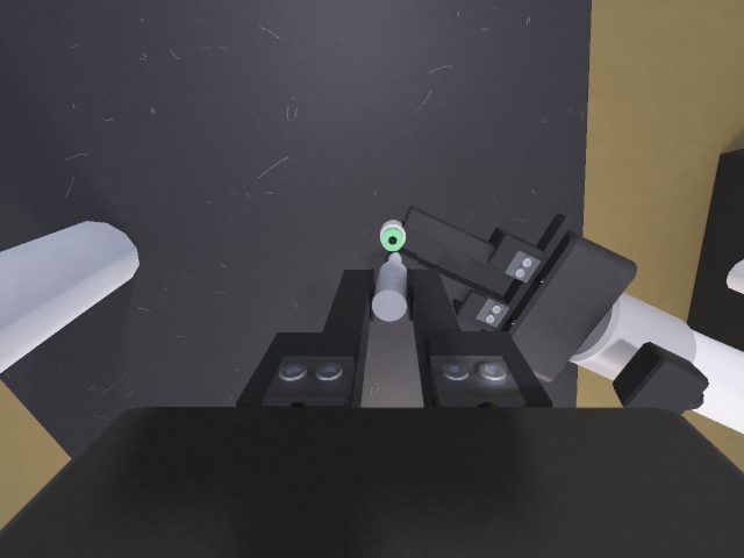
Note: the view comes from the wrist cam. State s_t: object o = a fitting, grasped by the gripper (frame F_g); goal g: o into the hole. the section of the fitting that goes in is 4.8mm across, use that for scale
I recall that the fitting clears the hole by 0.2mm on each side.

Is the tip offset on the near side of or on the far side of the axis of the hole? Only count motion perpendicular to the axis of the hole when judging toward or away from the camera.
far side
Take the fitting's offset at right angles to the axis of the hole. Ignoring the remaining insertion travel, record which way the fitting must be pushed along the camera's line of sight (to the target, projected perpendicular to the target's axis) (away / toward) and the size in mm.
Toward, 3.9 mm
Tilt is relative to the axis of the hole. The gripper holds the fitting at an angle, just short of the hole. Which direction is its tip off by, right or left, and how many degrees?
Right, 2 degrees
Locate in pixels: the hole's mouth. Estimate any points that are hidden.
(392, 240)
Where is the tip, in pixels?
(395, 255)
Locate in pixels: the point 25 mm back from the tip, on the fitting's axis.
(393, 270)
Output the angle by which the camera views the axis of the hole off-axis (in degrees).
15
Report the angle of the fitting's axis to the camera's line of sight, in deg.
17
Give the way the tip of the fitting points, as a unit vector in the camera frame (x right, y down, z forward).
[0.08, -0.36, 0.93]
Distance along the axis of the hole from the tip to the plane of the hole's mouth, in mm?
Can't tell exactly at this size: about 2 to 25 mm. A closer look would help.
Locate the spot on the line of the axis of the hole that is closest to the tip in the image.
(392, 249)
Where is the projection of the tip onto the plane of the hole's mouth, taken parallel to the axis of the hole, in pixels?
(395, 246)
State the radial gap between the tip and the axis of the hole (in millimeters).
4.4
